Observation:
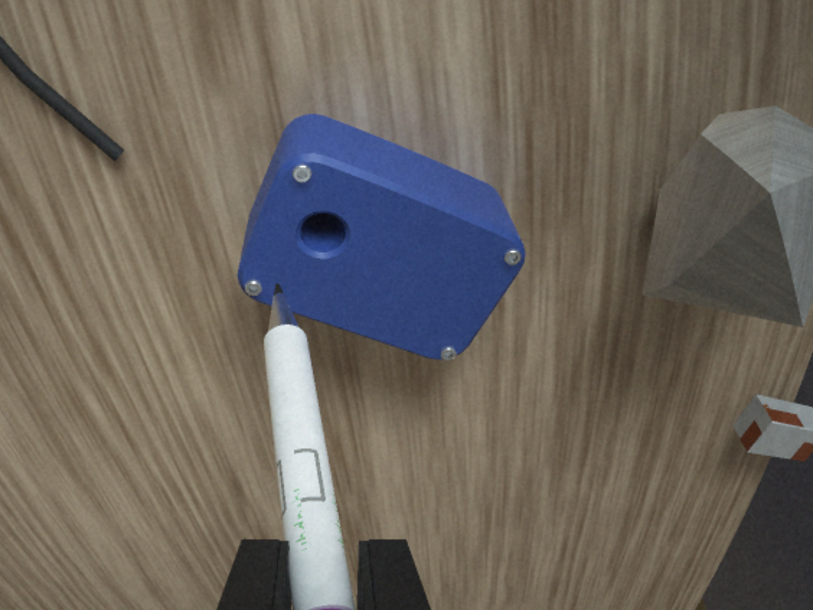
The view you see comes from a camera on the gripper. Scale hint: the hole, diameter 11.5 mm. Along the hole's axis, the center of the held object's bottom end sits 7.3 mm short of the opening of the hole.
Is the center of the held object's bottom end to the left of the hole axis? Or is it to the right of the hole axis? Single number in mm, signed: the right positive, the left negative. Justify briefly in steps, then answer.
Leading end at [277, 284], hole at [322, 235]
Gap along the axis ≈ 7.3 mm
Pushed straight in, it lands at [279, 269]
Its miss has a component of 41.8 px to the left
Scale that way ≈ 3.9 px/mm
Offset = 41.8 / 3.9 = 10.7 mm
So: -10.7

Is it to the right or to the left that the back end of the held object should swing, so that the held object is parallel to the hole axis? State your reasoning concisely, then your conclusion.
Leading end at [277, 284]
50 mm back along its center line: [297, 429]
If it were straight, that would be at [263, 427]
The difference has a component of 33.8 px to the right
At about 5.1 px/mm, that's 33.8 / 5.1 = 6.6 mm
Its back end leans asin(6.6 / 50) = 8° that way, so its leading end points to the left
So: left

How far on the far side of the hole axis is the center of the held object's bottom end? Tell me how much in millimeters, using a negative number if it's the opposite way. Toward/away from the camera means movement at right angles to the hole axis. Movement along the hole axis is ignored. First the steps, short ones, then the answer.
Leading end at [277, 284], hole at [322, 235]
Gap along the axis ≈ 7.3 mm
Pushed straight in, it lands at [279, 269]
Its miss has a component of 36.4 px further from the camera
Scale that way ≈ 3.33 px/mm
Offset = 36.4 / 3.33 = 10.9 mm
So: 10.9

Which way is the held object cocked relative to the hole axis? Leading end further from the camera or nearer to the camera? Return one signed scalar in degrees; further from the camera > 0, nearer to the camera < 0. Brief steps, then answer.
Leading end at [277, 284]
50 mm back along its center line: [297, 429]
If it were straight, that would be at [263, 427]
The difference has a component of 2.0 px further from the camera
At about 3.55 px/mm, that's 2.0 / 3.55 = 0.6 mm
Its back end leans asin(0.6 / 50) = 1° that way, so its leading end points nearer to the camera
So: -1

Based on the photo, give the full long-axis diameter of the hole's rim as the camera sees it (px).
46 px

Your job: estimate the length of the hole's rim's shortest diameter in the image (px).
39 px

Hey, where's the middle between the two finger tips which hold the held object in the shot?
[323, 574]

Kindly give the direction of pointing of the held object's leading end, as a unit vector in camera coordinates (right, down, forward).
[-0.13, -0.68, 0.72]

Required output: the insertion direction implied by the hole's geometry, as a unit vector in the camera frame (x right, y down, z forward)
[0.00, -0.67, 0.74]
